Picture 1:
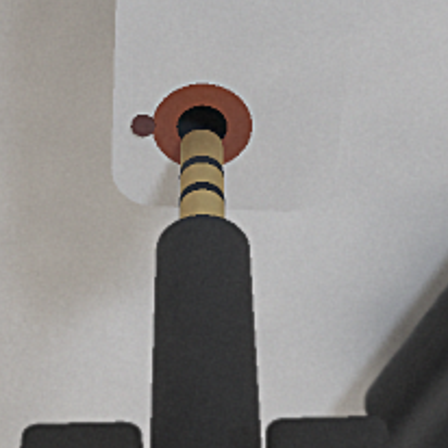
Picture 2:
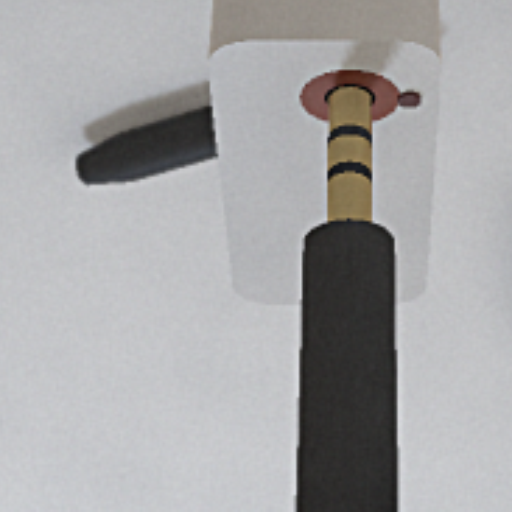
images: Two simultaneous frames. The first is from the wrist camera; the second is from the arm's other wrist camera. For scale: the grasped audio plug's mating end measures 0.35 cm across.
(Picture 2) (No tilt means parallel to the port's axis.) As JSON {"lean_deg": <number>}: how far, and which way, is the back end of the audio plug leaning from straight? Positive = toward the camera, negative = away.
{"lean_deg": 3}
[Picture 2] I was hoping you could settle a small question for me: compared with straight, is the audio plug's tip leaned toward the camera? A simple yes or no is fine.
No
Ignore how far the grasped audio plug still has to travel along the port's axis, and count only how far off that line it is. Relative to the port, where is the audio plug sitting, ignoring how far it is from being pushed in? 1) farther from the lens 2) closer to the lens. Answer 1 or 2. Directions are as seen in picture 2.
2
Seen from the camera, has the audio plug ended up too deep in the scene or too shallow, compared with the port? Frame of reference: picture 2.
Too shallow
